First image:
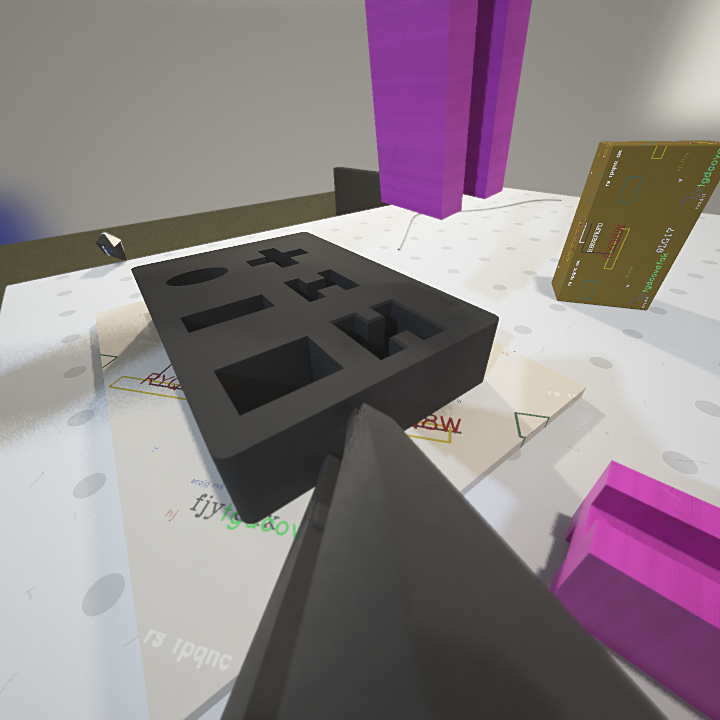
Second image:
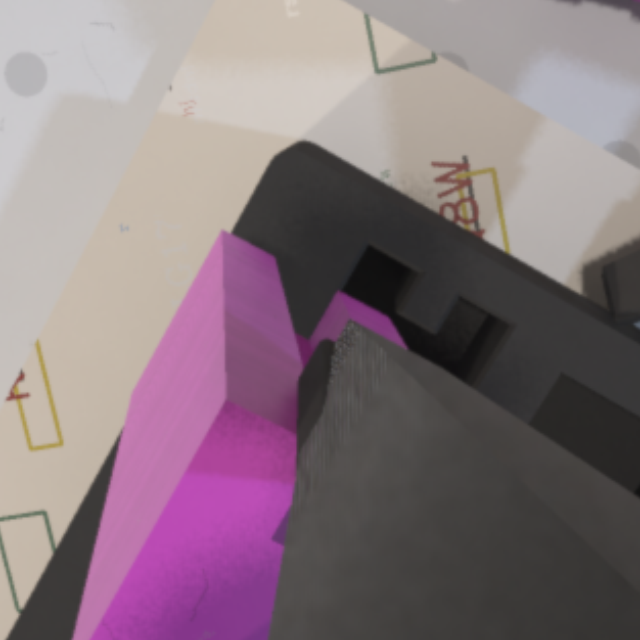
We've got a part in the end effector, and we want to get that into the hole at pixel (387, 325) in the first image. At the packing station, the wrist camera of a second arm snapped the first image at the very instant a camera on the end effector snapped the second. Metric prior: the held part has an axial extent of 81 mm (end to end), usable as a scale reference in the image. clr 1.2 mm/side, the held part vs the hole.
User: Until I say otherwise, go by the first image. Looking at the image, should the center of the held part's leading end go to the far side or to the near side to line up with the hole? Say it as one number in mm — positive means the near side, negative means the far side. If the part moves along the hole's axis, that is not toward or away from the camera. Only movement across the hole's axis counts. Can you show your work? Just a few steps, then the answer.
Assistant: The first image: leading end at [439, 196], hole at [387, 325]
The second image: leading end at [260, 354], hole at [398, 353]
Let g be the gap along the axis, d the offset away from the first image's camera, and s the offset to the right in the first image
s ≈ 17.2 mm
In the first image it looks 48.7 mm out along the axis: 0.86 g + 0.51 d - 0.04 s = 48.7
In the second image it looks -22.8 mm across the axis (right is positive): -0.97 d - 0.24 s = -22.8
Solving: g = 46.0 mm, d = 19.2 mm
Answer: 19.2

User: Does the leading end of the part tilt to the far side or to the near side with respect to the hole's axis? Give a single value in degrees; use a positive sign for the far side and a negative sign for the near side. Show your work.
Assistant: If it were straight, the part would be seen about 80° from end-on
It's seen about 71° from end-on
Its rear end leans 80 - 71 = 9° to the near side, so its leading end points to the far side
Answer: 9

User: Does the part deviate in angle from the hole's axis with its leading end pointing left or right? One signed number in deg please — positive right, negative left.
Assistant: 5
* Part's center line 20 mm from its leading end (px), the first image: [441, 133]
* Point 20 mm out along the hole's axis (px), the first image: [388, 280]
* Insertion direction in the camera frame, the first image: [0.03, 0.80, 0.60]
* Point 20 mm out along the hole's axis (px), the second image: [398, 380]
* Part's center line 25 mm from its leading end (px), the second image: [267, 406]
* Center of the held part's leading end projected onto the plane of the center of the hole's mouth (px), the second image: [287, 299]
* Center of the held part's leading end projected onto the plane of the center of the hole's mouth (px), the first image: [427, 306]
